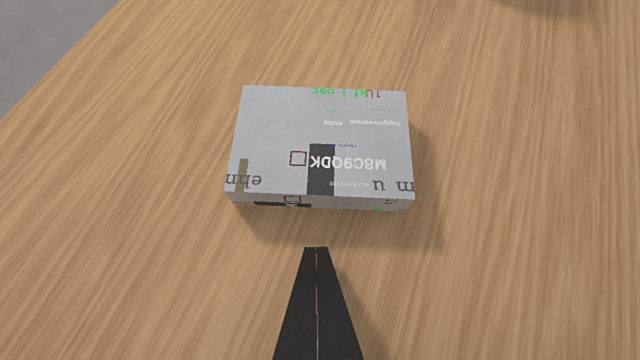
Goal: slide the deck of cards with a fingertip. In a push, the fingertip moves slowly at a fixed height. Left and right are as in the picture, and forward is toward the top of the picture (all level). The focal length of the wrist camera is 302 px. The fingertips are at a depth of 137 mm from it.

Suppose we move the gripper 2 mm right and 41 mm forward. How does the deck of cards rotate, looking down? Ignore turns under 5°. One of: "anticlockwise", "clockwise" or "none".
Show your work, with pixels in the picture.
The push goes from (316, 254) to (319, 173).
In the picture, it goes mostly up.
The center of mass is at (321, 146).
The push's line passes through the center of mass.
Pushing up, through the center of mass, slides it with almost no turn.
Answer: none
